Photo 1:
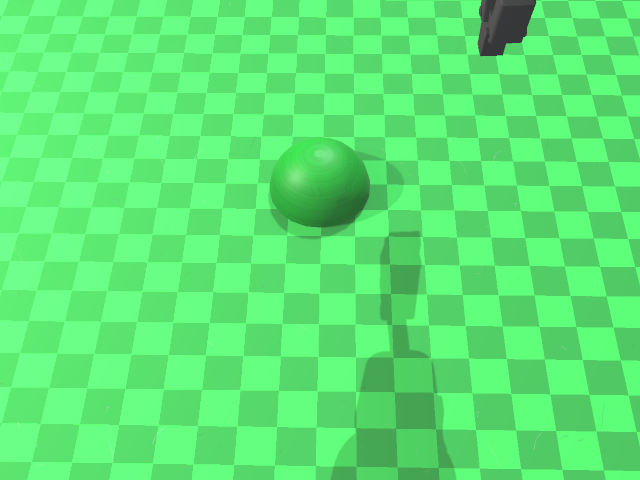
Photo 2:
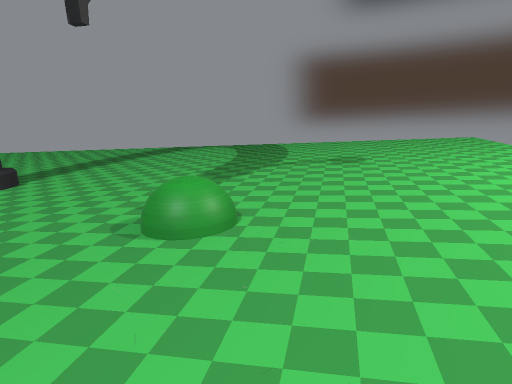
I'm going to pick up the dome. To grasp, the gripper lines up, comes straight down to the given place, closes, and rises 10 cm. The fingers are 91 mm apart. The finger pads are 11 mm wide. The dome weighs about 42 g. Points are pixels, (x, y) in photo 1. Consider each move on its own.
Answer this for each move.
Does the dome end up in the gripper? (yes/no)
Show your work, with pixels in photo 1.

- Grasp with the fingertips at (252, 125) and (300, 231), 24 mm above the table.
Way in: clear.
Between the pads: nothing. They close 1 mm to the side of it.
Answer: no

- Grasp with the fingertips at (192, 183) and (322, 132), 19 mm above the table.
Way in: clear.
The fingers overlap it by 6 mm from their tips.
They only catch its edge, so the first finger pushes it aside.
Answer: no
